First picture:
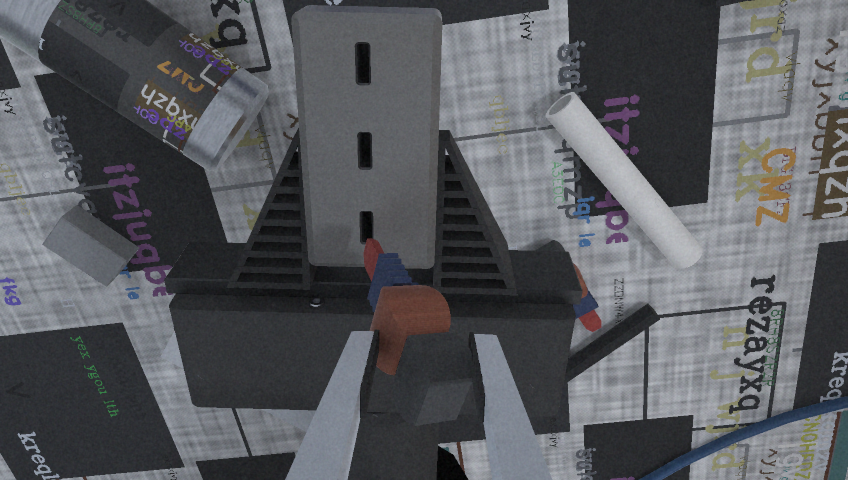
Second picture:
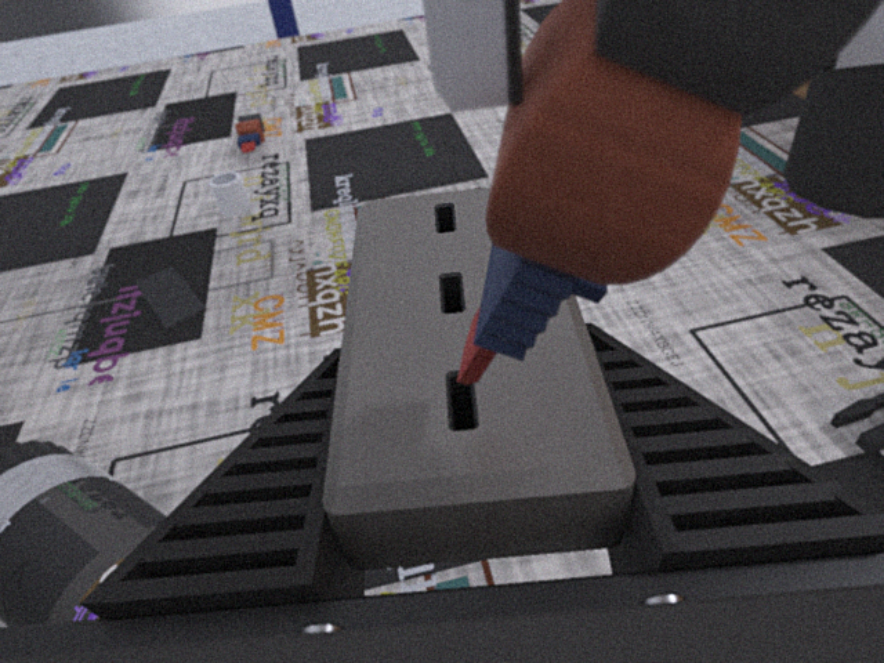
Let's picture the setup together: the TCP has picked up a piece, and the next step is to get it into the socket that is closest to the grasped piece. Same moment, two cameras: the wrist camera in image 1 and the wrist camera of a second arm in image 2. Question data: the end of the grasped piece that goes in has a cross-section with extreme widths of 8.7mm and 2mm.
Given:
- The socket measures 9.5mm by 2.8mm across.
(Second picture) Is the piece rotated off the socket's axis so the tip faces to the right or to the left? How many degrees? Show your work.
Tip at x=465, y=366
30 mm back along its center line: x=584, y=168
If it were straight, that would be at x=440, y=121
The difference has a component of 135.0 px to the right
At about 11.99 px/mm, that's 135.0 / 11.99 = 11.3 mm
Its back end leans asin(11.3 / 30) = 22° that way, so its tip points to the left
So: Left, 22°
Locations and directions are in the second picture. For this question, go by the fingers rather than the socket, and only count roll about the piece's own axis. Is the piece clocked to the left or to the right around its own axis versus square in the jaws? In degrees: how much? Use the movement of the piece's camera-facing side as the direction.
Left, 14°
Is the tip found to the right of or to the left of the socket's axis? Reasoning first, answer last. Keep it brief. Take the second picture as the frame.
Tip at x=465, y=366, socket at x=461, y=398
Gap along the axis ≈ 7.7 mm
Pushed straight in, it lands at x=469, y=408
Its miss has a component of 6.9 px to the right
Scale that way ≈ 7.75 px/mm
Offset = 6.9 / 7.75 = 0.9 mm
So: Right
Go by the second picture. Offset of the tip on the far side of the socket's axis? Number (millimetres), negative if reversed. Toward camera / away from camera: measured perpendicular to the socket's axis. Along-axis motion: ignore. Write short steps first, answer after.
The second picture: tip at x=465, y=366, socket at x=461, y=398
The first picture: tip at x=367, y=245, socket at x=366, y=228
Let g be the gap along the axis, d the offset away from the second picture's camera, and s the offset to the right in the second picture
s ≈ 0.9 mm
In the second picture it looks 3.8 mm out along the axis: 0.66 g + 0.75 d - 0.01 s = 3.8
In the first picture it looks 4.7 mm out along the axis: 0.44 g - 0.87 d - 0.21 s = 4.7
Solving: g = 7.7 mm, d = -1.7 mm
So: -1.7
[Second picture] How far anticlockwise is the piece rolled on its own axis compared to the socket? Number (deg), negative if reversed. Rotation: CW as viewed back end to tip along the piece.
-12
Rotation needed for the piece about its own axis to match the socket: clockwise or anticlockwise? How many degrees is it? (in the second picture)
Anticlockwise, 12°
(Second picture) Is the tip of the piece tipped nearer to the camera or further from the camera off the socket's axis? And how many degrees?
Further, 12°
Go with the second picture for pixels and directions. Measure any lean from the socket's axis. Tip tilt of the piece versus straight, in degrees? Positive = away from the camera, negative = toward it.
+12°
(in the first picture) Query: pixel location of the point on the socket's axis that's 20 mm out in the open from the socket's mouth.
x=358, y=262
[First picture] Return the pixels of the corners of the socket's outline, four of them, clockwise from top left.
x=361, y=212, x=371, y=212, x=371, y=243, x=361, y=242
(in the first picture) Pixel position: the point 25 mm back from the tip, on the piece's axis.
x=397, y=307
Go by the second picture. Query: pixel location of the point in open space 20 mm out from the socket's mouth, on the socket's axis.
x=447, y=275
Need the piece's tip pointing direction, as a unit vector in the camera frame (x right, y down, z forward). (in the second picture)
[-0.29, 0.58, 0.76]
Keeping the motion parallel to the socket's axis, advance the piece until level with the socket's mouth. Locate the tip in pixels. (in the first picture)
x=369, y=233
